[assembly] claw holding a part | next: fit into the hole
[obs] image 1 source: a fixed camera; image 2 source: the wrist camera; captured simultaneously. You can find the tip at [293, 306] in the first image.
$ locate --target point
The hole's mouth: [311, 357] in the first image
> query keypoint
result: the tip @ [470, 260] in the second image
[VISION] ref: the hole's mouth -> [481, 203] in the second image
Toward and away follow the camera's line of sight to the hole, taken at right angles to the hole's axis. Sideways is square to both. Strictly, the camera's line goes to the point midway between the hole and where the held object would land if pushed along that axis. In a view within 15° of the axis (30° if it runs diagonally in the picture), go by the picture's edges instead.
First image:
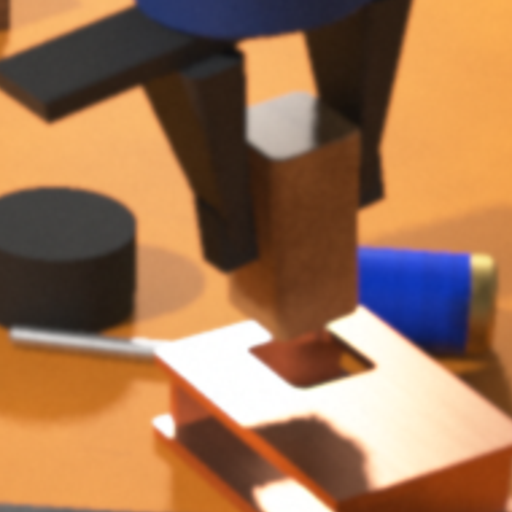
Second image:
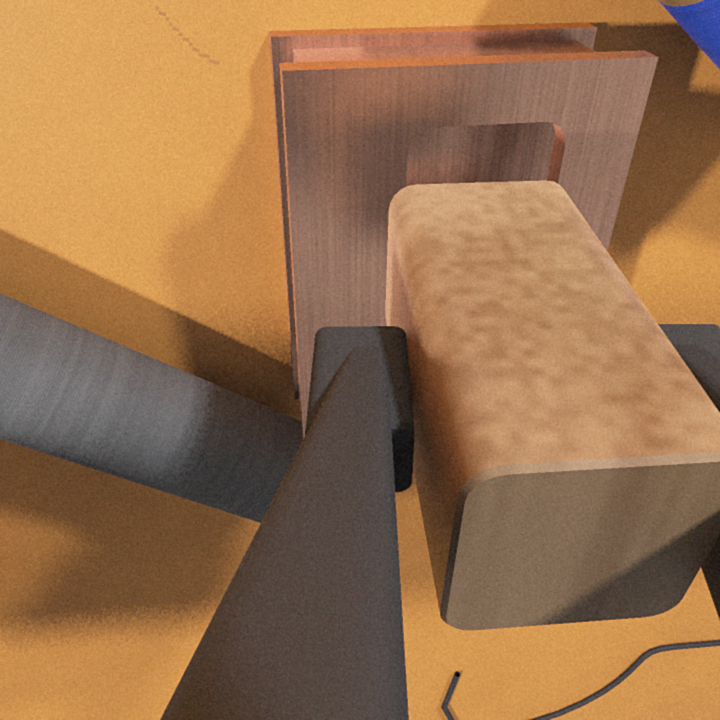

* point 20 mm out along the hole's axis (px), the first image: [316, 286]
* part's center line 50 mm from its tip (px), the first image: [290, 124]
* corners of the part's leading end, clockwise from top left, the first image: [225, 299], [305, 268], [361, 313], [280, 345]
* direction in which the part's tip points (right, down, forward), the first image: [-0.03, 0.78, 0.63]
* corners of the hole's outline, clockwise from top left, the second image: [408, 128], [570, 120], [541, 266], [400, 277]
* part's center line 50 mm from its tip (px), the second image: [585, 554]
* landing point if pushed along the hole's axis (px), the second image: [439, 210]
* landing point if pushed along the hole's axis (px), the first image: [289, 366]

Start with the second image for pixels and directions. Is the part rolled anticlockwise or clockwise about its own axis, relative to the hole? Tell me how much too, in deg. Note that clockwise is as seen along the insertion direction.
anticlockwise, 0.7°

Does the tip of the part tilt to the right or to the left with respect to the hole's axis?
right

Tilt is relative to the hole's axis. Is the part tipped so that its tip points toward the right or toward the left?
Its tip points toward the right.
